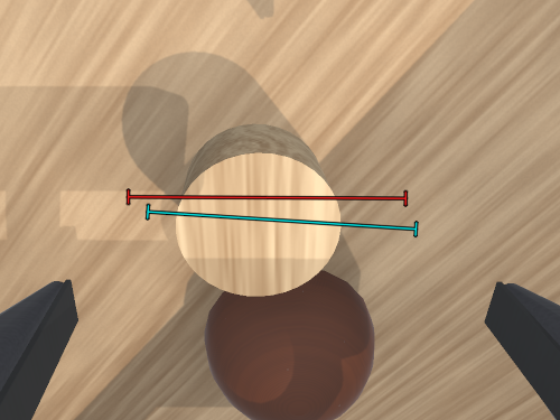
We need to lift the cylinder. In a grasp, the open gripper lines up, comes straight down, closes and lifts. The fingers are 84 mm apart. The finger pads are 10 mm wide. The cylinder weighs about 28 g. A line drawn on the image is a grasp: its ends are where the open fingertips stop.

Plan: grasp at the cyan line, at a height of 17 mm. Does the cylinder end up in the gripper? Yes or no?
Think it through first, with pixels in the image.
Open fingertips: (147, 211) and (415, 229)
Way in: clear.
The fingers overlap it by 10 mm from their tips.
Width at the pads: 46 mm
Once gripped, the pads press on it head-on.
Weight: about 28 g
Center of mass: (256, 208), 2 mm horizontally from the middle of where it's gripped
The pads can hold that.
Answer: Yes
